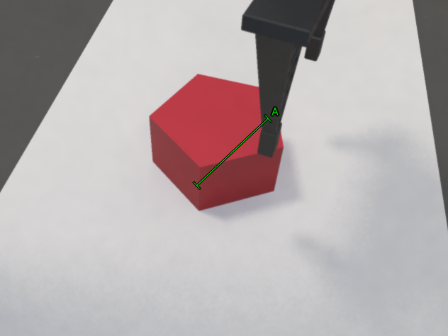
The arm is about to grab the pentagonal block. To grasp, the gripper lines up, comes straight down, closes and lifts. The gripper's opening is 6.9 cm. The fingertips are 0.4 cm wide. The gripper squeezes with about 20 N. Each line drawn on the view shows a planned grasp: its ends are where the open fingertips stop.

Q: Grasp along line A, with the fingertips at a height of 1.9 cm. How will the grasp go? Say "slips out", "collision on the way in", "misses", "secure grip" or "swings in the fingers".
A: collision on the way in
